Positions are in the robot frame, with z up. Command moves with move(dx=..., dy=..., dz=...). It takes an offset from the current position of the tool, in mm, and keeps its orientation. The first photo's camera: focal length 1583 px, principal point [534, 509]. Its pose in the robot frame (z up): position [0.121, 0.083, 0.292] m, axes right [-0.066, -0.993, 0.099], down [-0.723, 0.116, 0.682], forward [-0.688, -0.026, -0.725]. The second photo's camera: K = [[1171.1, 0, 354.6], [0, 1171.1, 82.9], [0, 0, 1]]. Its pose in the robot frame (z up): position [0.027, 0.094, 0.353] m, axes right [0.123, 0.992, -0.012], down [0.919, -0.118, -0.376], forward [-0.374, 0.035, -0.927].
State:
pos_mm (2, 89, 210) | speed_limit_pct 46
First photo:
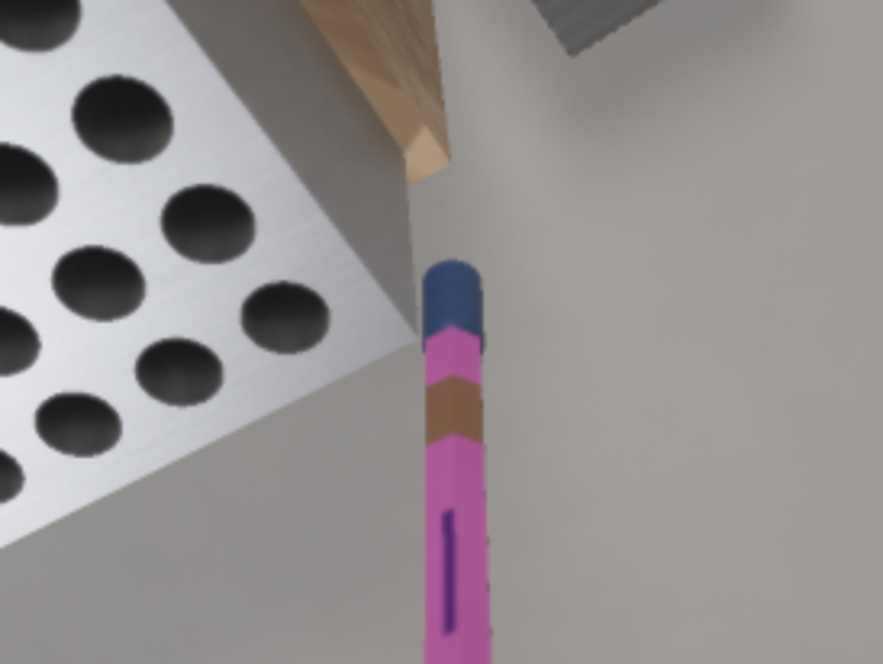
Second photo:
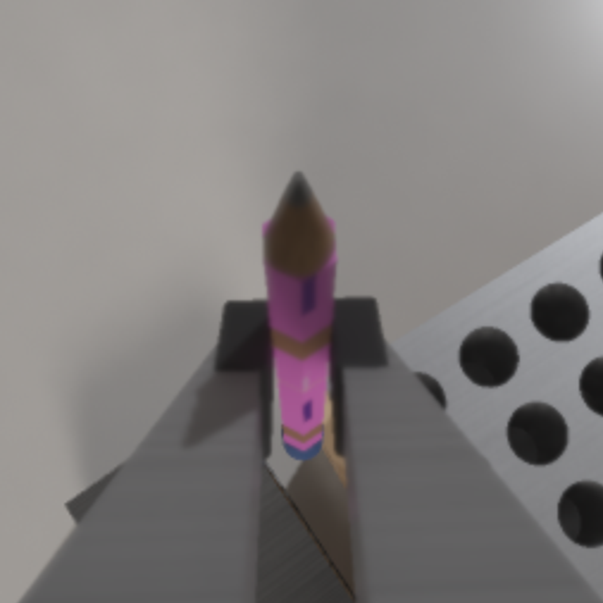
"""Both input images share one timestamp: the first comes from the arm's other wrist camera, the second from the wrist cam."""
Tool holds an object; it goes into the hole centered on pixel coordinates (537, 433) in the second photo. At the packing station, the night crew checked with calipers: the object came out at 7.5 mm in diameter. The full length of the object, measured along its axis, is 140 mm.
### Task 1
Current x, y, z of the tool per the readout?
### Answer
(2, 89, 210)
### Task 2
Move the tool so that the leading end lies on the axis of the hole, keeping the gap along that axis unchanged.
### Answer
move(dx=4, dy=44, dz=0)
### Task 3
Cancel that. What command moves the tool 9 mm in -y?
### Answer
move(dx=0, dy=-9, dz=0)
